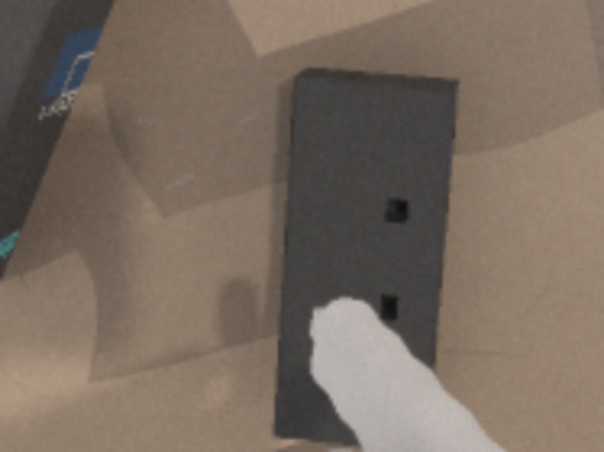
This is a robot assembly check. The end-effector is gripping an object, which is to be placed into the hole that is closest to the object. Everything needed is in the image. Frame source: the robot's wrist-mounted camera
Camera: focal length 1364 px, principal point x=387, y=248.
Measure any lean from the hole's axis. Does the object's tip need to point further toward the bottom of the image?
Yes
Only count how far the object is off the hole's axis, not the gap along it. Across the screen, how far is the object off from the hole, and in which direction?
3.0 mm to the left
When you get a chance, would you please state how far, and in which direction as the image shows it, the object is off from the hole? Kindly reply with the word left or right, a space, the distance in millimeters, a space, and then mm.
left 3.0 mm
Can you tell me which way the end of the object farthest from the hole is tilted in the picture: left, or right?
Right
